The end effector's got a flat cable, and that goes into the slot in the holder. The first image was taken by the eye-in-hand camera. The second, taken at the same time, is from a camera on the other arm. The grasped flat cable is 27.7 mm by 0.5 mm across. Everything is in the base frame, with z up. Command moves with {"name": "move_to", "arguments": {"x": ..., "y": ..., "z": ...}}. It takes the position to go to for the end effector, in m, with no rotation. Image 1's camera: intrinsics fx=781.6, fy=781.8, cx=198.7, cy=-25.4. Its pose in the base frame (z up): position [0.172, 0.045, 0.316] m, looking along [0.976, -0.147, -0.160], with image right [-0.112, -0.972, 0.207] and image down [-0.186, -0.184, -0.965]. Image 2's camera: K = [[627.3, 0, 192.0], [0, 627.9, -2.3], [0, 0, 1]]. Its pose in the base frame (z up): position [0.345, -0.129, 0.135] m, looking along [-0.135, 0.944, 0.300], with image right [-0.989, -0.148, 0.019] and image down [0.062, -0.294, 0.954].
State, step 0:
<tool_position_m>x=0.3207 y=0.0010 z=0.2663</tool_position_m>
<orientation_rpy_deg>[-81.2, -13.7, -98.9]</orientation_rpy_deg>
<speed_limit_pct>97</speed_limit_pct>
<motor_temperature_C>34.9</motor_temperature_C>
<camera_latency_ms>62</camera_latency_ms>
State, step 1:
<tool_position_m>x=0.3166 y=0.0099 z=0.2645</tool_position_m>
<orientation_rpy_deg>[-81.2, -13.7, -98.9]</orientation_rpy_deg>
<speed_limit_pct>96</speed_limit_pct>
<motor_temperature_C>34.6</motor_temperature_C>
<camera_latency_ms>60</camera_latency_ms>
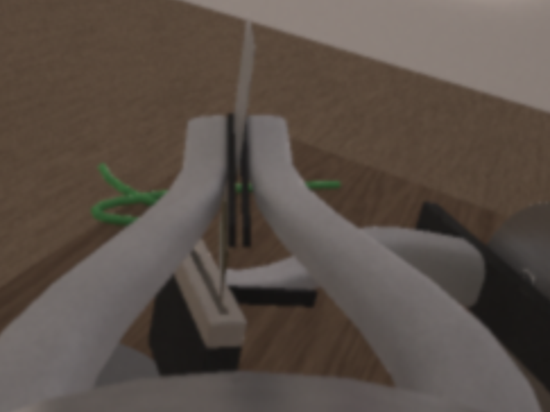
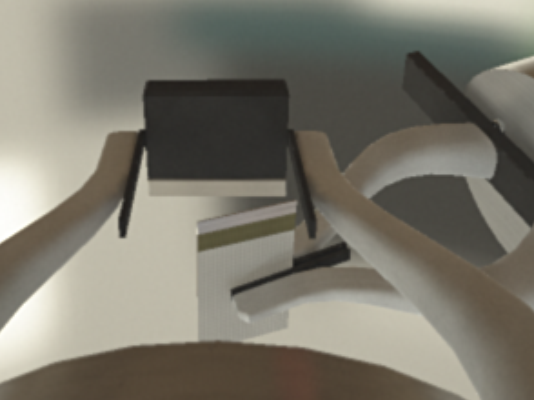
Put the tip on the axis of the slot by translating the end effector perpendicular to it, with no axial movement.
{"name": "move_to", "arguments": {"x": 0.3246, "y": 0.0113, "z": 0.2645}}
